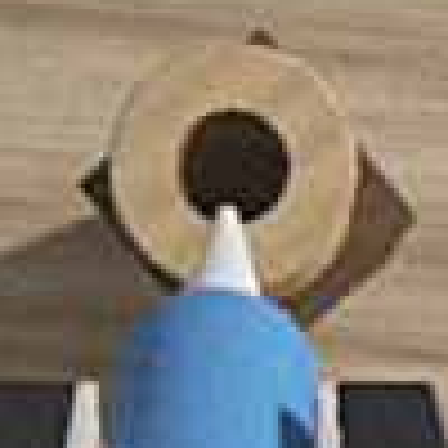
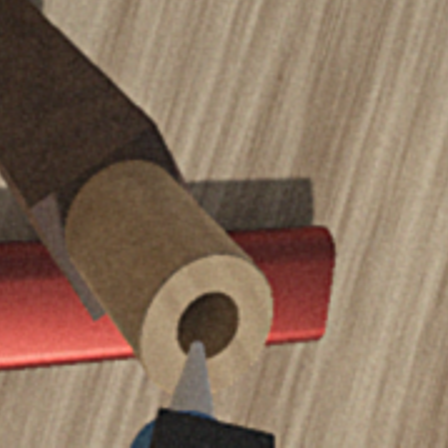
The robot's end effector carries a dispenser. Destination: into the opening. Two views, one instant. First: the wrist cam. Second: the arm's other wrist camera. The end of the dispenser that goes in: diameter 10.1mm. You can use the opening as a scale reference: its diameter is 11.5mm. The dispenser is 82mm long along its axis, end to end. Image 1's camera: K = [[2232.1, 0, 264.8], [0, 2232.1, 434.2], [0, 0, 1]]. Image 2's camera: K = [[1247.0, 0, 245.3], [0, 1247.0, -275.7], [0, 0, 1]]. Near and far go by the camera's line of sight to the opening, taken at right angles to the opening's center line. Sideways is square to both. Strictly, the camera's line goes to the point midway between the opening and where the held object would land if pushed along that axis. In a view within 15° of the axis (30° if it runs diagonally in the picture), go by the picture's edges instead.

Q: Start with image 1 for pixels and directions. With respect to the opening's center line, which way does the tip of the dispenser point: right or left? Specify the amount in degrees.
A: left, 0.7°
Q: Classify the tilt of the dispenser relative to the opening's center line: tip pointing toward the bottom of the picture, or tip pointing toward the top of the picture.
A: up
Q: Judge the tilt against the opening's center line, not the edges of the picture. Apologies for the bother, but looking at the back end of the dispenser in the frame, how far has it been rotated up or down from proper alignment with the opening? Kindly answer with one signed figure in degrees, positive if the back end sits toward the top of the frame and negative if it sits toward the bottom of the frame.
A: -26.1°
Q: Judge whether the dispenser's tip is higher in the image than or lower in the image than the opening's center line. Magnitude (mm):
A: lower, 5.4 mm
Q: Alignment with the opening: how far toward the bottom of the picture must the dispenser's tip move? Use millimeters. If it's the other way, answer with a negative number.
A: -5.4
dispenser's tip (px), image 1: (226, 217)
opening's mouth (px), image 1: (232, 167)
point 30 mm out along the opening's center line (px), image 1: (217, 134)
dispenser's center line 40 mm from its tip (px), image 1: (213, 410)
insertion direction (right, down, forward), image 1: [0.02, -0.03, 1.00]
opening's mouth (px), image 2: (208, 325)
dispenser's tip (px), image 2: (197, 347)
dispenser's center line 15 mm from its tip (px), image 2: (192, 396)
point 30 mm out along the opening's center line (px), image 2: (291, 428)
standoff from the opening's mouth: 7.6 mm
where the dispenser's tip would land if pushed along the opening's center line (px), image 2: (179, 324)
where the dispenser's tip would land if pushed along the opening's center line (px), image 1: (229, 222)
